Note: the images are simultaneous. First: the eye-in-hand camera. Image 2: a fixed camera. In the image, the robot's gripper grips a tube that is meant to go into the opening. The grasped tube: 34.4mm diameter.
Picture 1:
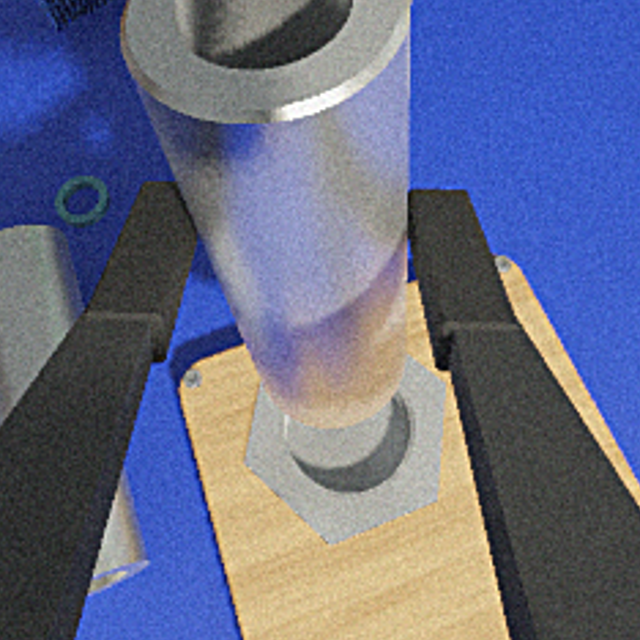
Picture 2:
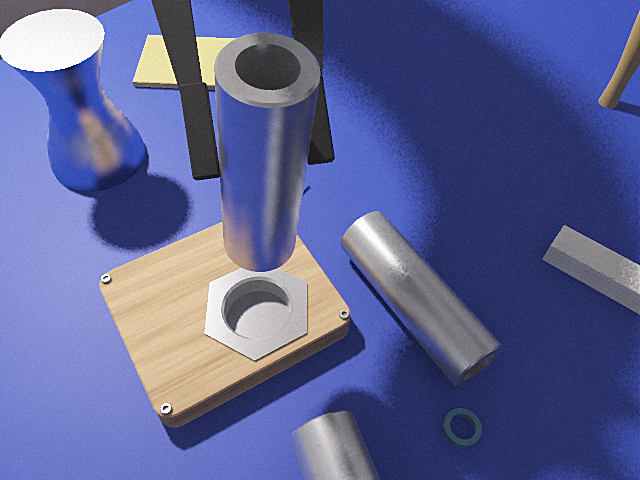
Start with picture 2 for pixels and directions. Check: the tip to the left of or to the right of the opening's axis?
right

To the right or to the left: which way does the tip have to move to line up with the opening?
left

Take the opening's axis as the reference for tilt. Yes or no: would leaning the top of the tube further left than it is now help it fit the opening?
yes

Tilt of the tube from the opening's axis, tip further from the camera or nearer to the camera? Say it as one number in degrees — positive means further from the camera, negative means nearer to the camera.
5

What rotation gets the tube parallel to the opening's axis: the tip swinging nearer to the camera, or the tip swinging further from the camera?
nearer

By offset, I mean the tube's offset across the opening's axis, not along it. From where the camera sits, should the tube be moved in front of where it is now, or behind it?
behind

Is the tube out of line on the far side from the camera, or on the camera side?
On the camera side, 2.1 mm.
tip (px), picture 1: (330, 350)
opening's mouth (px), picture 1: (347, 422)
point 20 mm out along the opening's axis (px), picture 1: (348, 408)
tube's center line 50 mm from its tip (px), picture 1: (309, 245)
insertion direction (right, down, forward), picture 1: [0.04, 0.54, 0.84]
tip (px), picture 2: (259, 240)
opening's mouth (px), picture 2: (257, 307)
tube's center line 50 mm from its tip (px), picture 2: (262, 177)
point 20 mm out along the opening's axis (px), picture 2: (255, 289)
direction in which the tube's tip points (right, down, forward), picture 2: [-0.12, 0.52, 0.85]
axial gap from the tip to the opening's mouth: 67.9 mm
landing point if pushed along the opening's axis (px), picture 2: (266, 309)
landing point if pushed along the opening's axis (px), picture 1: (330, 415)

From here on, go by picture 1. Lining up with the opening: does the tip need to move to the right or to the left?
right

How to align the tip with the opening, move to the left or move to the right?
right
